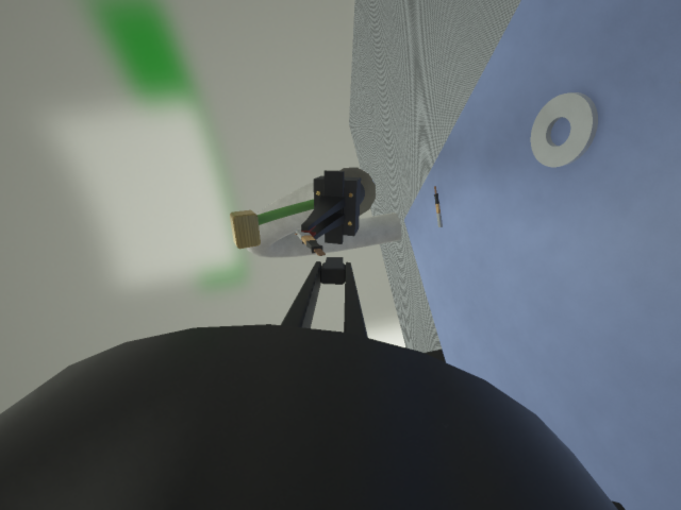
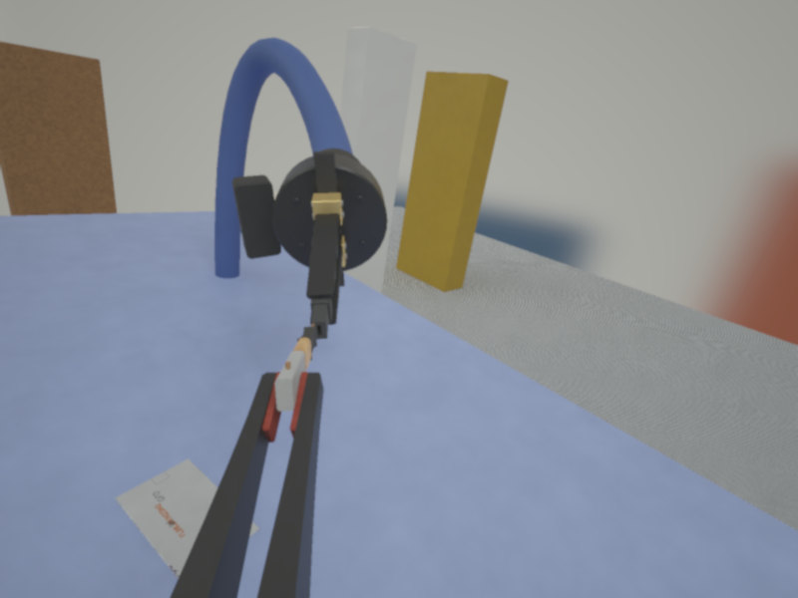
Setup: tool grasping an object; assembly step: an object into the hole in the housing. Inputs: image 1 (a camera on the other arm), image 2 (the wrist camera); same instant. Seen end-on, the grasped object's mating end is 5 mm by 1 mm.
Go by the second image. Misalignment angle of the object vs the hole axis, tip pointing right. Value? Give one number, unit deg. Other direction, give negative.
4
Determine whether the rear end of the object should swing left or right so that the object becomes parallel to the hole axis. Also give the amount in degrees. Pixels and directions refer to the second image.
4° right
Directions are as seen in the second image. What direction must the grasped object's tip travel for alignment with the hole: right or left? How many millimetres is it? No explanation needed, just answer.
2.4 mm right
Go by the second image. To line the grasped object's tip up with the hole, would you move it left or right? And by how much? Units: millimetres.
2.4 mm right
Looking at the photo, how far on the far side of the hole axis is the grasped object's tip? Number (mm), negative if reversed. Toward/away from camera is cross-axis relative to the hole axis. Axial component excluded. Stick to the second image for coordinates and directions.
-8.5
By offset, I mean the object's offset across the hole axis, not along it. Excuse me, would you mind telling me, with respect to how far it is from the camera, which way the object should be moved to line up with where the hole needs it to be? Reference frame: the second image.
Farther from the camera
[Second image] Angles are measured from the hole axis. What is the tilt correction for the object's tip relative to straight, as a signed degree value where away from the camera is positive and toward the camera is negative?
-21°
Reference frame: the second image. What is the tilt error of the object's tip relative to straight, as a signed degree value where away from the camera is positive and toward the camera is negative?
+21°
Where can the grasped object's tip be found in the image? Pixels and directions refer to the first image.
(322,255)
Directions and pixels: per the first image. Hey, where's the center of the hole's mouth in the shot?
(334,261)
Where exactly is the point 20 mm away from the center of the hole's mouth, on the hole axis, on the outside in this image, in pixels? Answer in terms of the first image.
(336,252)
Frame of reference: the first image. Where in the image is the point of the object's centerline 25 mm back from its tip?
(313,245)
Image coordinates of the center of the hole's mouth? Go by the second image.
(319,330)
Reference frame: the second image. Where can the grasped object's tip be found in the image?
(314,328)
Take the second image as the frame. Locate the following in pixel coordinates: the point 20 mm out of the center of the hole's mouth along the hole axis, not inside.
(316,358)
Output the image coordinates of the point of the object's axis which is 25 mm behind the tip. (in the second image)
(306,345)
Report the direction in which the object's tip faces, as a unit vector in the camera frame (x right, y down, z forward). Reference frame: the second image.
[-0.09, -0.18, 0.98]
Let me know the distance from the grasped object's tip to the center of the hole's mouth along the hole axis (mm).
10.1
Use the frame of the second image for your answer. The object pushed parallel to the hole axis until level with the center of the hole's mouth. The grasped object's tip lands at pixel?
(315,314)
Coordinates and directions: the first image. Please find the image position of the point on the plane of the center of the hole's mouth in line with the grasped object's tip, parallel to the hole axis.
(320,260)
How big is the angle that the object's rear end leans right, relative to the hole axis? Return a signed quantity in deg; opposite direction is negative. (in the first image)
-21
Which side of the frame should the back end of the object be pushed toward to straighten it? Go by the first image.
Right
